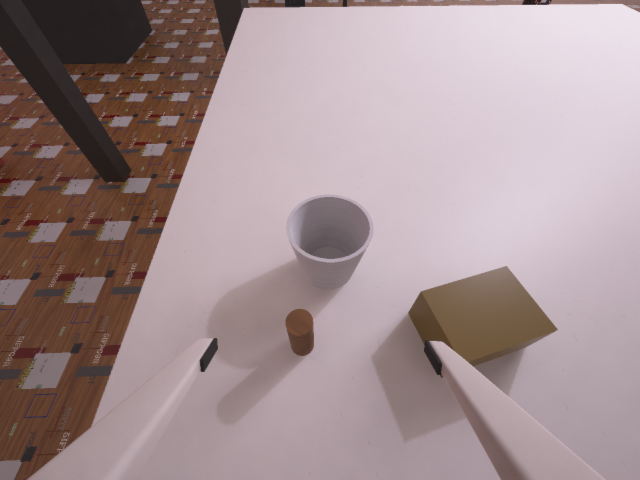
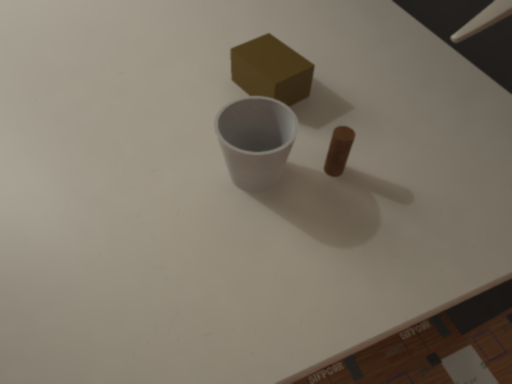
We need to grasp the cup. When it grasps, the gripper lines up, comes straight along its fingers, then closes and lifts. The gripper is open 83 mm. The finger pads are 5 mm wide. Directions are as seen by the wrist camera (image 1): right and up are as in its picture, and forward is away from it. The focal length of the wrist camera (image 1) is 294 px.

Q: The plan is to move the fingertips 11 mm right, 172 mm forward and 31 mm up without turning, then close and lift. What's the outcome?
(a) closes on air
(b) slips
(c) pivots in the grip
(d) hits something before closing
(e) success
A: e

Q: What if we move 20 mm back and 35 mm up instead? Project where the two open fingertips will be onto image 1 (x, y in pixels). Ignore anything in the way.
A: (196, 259) and (446, 261)

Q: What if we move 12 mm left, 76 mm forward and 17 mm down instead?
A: (239, 328) and (365, 330)

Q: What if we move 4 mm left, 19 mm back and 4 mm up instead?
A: (187, 350) and (434, 353)

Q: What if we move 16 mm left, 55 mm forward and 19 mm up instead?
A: (222, 279) and (363, 280)

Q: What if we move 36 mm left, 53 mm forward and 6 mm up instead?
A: (187, 301) and (330, 302)

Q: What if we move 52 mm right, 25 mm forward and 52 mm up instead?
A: (342, 219) and (513, 220)

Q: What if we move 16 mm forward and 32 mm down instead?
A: (230, 400) and (411, 402)

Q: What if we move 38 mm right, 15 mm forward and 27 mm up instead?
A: (312, 271) and (496, 273)
